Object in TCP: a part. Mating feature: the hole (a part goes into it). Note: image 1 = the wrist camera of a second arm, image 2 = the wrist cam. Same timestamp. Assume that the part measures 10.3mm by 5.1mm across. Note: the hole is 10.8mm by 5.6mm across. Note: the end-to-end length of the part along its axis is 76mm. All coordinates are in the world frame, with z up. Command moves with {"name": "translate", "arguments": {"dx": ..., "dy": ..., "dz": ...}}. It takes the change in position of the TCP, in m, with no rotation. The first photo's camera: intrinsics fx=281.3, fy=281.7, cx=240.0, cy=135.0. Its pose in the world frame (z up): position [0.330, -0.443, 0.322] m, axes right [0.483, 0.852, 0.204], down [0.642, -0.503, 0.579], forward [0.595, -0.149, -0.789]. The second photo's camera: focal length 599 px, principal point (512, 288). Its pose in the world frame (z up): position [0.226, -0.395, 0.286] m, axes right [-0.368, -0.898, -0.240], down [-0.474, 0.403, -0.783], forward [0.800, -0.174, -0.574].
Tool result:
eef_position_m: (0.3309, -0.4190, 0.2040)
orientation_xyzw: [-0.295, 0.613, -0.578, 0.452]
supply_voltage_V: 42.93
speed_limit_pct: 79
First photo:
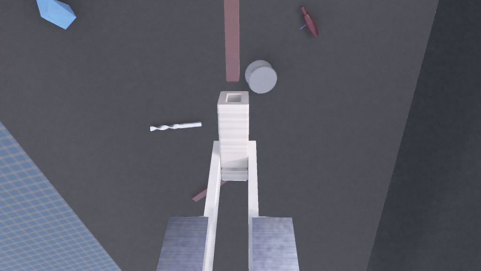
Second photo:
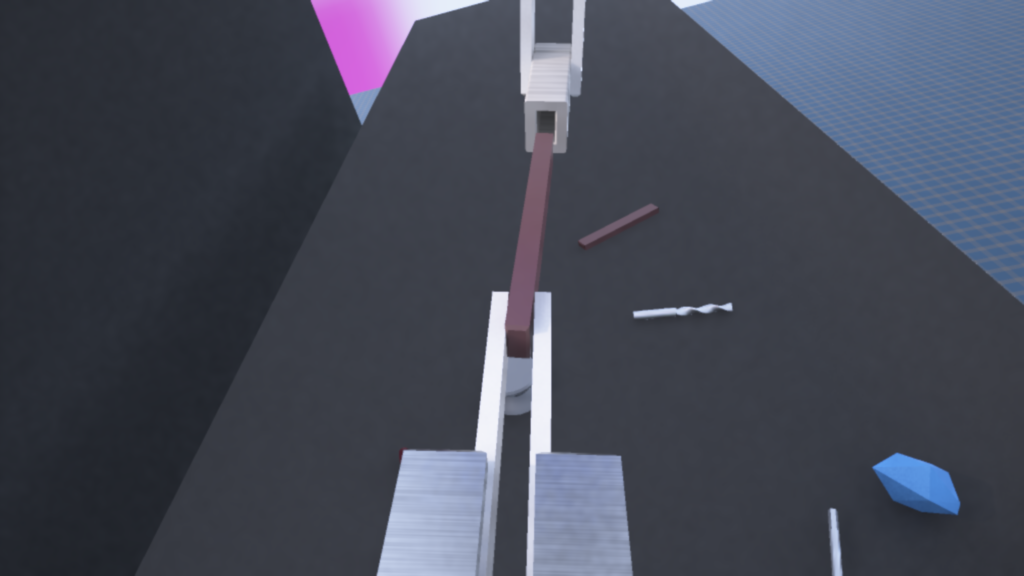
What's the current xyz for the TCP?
(0.3309, -0.4190, 0.2040)
